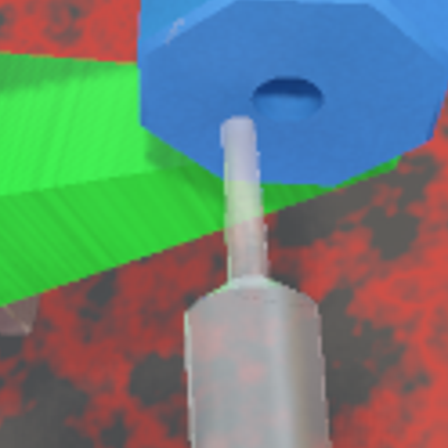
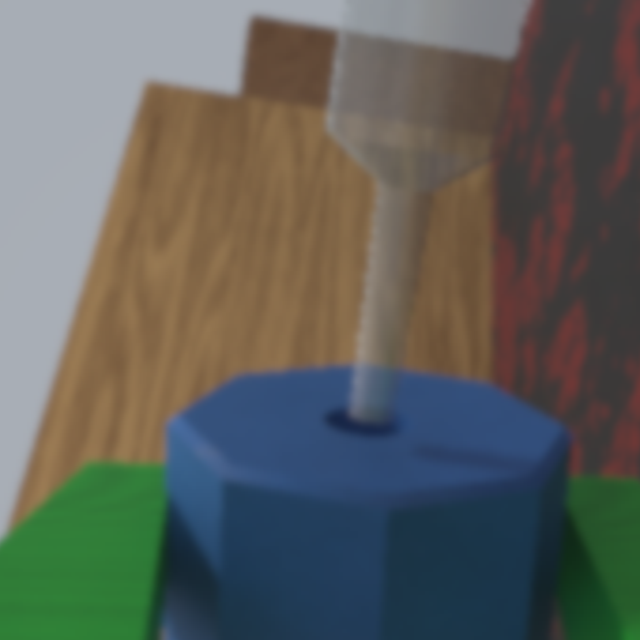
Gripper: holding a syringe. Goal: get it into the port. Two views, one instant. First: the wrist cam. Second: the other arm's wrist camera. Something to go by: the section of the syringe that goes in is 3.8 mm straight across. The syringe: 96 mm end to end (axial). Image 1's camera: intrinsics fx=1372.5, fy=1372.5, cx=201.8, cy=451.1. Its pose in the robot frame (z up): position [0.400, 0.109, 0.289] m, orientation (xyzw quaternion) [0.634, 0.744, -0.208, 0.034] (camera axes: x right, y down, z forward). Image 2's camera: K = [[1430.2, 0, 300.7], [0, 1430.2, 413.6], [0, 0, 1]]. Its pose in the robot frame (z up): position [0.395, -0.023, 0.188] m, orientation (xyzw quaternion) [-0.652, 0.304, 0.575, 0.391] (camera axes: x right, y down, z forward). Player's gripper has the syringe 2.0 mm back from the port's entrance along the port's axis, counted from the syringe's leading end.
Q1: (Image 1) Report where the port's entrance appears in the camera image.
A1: [287, 99]
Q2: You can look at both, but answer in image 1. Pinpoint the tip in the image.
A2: [238, 125]
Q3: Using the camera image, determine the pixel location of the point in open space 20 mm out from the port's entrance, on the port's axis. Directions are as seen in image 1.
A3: [284, 289]
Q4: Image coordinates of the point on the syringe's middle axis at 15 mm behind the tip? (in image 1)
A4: [248, 271]
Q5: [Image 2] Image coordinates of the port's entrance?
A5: [368, 421]
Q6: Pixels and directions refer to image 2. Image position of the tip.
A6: [371, 416]
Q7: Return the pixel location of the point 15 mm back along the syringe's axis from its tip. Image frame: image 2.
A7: [403, 206]
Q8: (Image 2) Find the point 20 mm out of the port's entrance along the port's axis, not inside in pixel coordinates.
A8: [384, 151]
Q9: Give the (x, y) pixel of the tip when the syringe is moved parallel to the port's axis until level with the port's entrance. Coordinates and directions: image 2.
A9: [369, 442]
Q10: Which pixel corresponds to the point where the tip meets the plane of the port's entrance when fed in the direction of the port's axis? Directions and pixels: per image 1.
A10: [239, 108]
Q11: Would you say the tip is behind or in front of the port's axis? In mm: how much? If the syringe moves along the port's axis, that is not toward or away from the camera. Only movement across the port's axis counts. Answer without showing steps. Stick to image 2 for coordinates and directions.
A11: 5 mm in front
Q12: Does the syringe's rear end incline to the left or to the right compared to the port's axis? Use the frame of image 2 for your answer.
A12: Right
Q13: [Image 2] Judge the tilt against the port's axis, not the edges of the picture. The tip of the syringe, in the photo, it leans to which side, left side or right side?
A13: left
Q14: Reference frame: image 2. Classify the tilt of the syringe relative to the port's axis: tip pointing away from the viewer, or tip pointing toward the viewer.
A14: Toward
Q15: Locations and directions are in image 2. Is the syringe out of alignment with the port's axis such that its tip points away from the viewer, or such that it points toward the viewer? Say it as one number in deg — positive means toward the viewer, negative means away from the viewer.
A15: 4
